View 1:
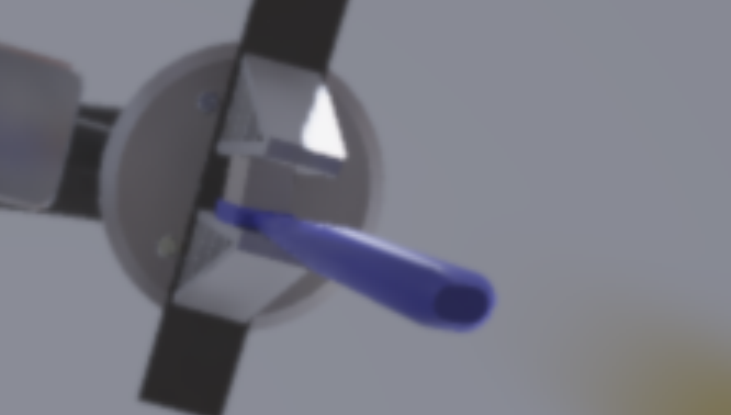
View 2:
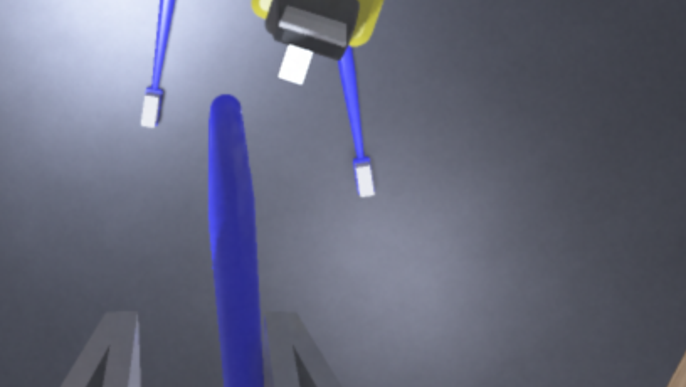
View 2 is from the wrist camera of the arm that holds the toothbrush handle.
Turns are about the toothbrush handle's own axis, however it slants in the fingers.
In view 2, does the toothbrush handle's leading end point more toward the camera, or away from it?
Away
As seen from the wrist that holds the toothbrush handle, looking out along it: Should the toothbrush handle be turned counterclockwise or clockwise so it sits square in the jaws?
Counterclockwise
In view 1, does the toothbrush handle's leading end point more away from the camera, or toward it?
Toward
